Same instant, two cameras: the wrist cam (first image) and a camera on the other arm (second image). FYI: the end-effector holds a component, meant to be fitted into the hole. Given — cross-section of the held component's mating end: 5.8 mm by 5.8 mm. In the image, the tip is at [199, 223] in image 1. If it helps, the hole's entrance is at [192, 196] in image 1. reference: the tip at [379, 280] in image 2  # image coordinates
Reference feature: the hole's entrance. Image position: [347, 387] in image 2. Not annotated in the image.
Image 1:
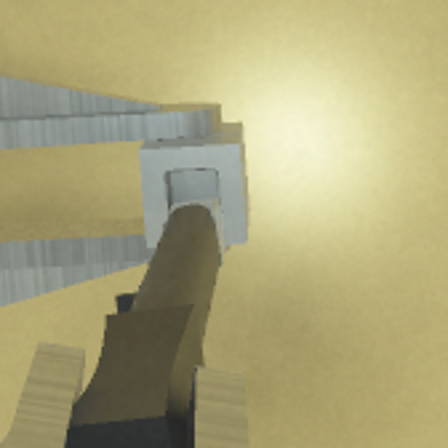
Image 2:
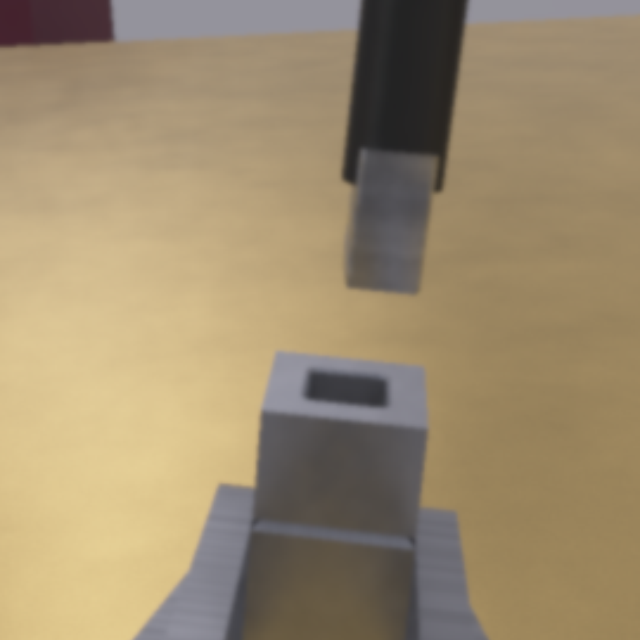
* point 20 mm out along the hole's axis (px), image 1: [182, 227]
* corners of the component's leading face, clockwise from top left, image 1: [170, 202], [219, 196], [227, 244], [179, 250]
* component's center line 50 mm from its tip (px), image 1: [159, 351]
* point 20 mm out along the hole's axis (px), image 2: [370, 141]
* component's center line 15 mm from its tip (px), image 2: [403, 92]
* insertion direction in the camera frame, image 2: [-0.07, 0.97, 0.24]
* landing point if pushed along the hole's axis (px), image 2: [369, 383]
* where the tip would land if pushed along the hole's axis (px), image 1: [202, 210]
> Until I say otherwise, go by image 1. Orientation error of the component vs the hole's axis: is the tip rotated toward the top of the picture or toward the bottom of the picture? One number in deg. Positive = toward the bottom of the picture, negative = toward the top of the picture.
-1
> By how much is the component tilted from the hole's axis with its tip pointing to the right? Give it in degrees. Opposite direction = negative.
1
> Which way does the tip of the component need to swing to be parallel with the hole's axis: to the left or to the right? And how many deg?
left, 1°
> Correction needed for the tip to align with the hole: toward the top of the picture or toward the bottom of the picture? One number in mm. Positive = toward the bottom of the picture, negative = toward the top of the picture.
-1.7
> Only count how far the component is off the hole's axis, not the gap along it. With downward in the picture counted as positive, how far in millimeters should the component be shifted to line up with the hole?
-1.7 mm
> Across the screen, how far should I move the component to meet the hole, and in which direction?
1.3 mm to the left
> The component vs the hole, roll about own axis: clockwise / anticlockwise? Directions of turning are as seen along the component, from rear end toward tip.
anticlockwise
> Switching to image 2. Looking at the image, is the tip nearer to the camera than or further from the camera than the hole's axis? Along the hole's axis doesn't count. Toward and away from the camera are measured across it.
further
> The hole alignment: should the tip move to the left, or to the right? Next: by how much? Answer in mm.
left, 1.7 mm
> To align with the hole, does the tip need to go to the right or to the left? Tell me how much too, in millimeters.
left, 1.7 mm
